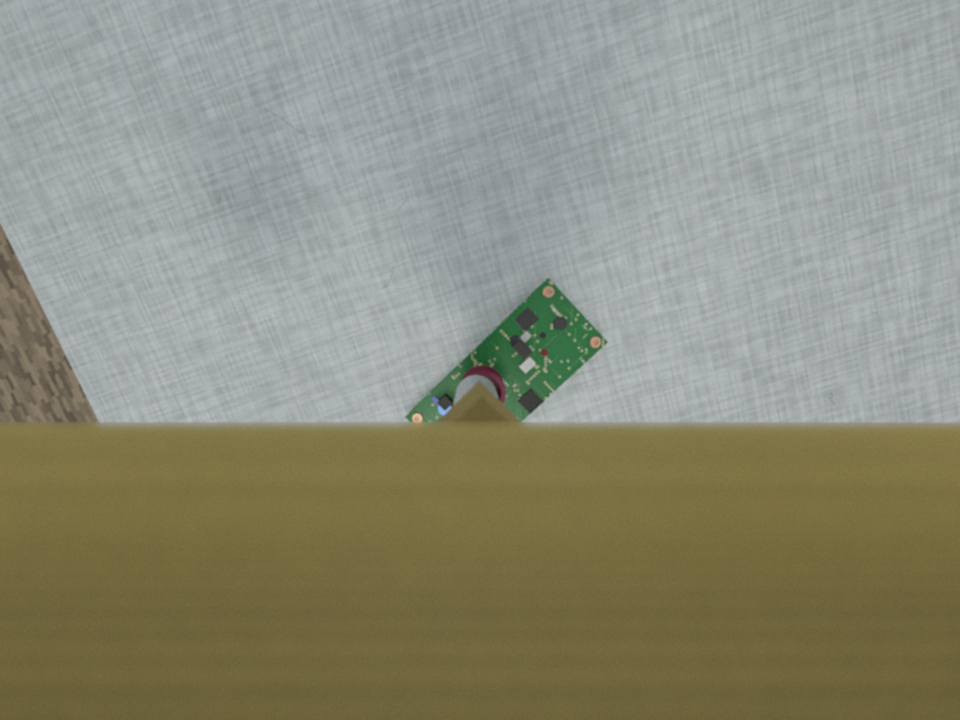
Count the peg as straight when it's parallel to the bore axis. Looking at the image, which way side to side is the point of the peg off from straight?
Left
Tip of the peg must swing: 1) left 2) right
2
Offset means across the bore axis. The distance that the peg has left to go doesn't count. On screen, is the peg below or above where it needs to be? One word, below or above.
above
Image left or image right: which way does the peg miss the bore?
Image left
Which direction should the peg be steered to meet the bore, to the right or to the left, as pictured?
It should be steered to the right.
